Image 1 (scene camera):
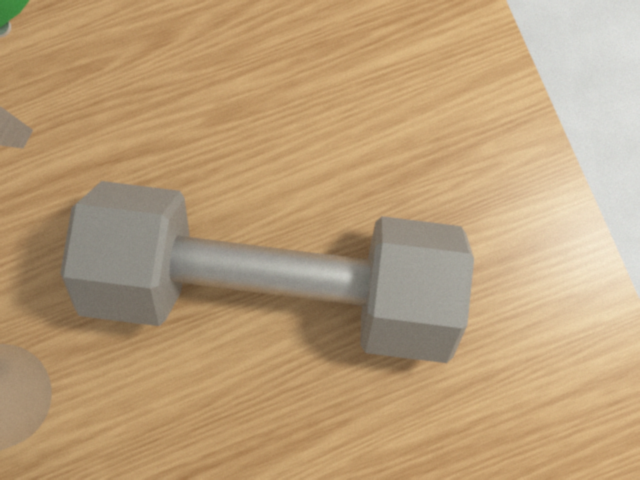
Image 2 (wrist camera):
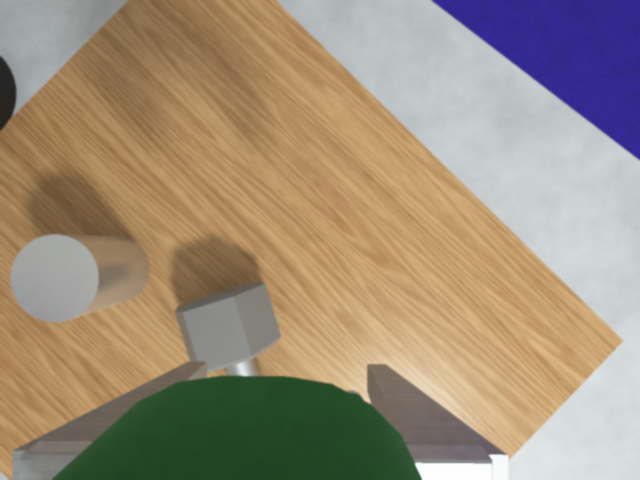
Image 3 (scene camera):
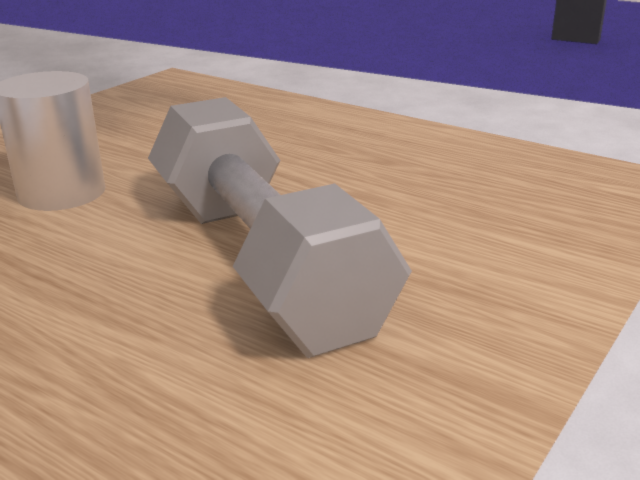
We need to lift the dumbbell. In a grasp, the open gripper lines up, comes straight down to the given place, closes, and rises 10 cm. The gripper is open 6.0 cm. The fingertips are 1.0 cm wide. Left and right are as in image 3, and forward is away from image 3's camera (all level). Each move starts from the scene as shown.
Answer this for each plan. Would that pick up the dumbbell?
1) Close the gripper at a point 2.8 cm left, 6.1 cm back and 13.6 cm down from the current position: No.
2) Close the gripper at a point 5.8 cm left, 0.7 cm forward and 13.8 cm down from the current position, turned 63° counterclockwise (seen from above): No.
